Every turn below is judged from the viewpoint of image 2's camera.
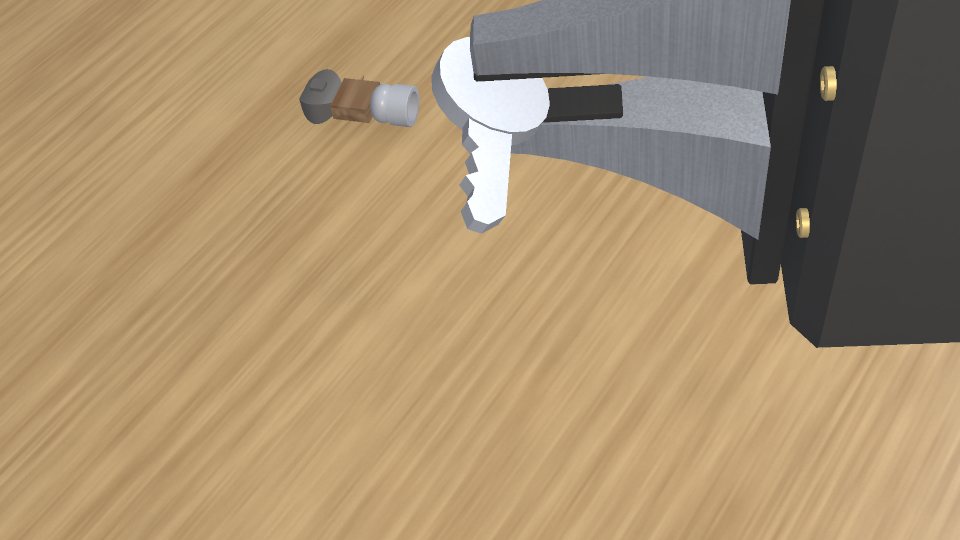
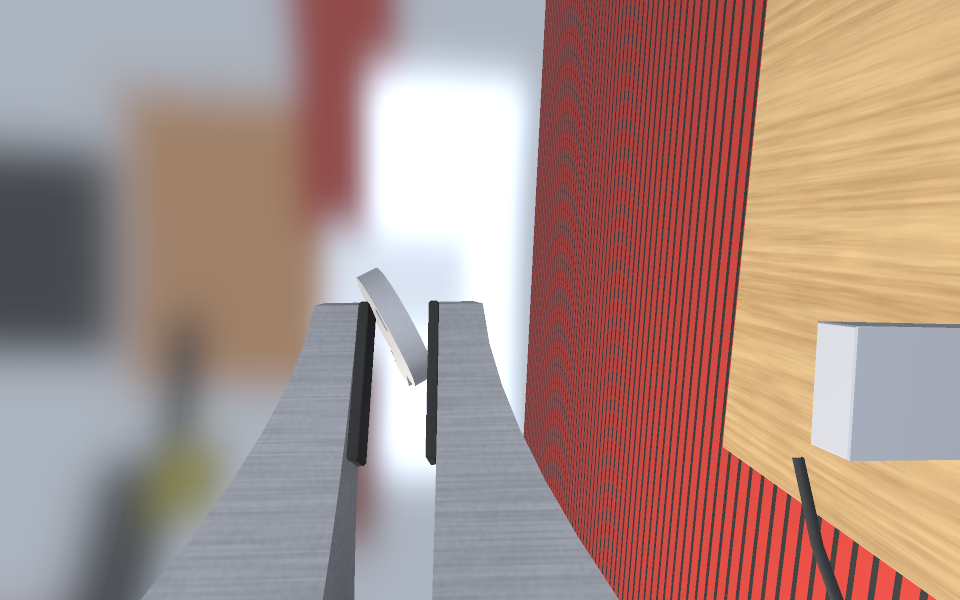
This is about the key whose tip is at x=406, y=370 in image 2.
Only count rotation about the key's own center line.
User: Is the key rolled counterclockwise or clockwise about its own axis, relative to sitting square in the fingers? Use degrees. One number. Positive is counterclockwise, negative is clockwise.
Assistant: 30
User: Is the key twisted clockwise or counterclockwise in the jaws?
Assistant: Counterclockwise
